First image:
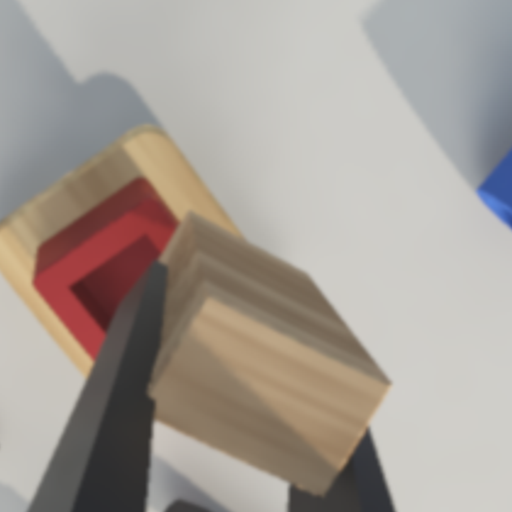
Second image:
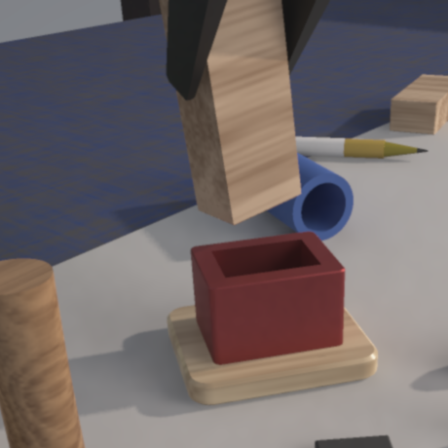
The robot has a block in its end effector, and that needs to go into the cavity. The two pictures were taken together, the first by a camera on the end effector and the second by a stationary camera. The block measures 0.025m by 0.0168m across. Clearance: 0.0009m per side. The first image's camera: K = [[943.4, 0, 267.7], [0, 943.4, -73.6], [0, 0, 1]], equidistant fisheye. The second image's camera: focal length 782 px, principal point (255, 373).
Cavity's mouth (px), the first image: (148, 313)
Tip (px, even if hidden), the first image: (225, 280)
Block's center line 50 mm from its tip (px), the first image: (252, 360)
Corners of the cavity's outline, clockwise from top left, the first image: (67, 287), (146, 232), (226, 336), (150, 389)
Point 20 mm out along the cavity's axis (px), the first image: (157, 349)
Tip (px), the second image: (249, 203)
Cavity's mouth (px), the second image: (265, 257)
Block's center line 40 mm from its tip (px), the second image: (229, 59)
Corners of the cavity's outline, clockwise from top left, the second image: (211, 251), (301, 239), (321, 264), (225, 277)
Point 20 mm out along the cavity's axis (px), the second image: (263, 187)
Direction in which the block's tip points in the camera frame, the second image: [0.13, 0.81, 0.58]
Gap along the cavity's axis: 10.1 mm
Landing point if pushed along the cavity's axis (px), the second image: (251, 235)
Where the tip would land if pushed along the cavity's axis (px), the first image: (217, 265)

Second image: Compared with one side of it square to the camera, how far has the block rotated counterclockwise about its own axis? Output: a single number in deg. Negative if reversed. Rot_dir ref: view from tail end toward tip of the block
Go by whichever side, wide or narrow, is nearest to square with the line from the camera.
+35.8

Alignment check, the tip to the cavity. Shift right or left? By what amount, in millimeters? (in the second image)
Right, 3.8 mm

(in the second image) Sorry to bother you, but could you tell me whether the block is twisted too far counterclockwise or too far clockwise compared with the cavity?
Counterclockwise

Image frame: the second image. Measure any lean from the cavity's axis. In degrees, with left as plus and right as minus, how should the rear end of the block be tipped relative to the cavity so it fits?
-5.6°

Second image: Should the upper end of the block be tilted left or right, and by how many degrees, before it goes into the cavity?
Right, 5.6 degrees

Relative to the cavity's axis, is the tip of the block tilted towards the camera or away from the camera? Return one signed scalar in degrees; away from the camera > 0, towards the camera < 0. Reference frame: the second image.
+3.2

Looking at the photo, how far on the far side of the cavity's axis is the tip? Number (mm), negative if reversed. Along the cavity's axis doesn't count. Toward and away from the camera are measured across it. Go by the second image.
+16.1

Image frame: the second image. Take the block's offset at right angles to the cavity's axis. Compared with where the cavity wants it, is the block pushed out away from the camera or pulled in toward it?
Pushed out
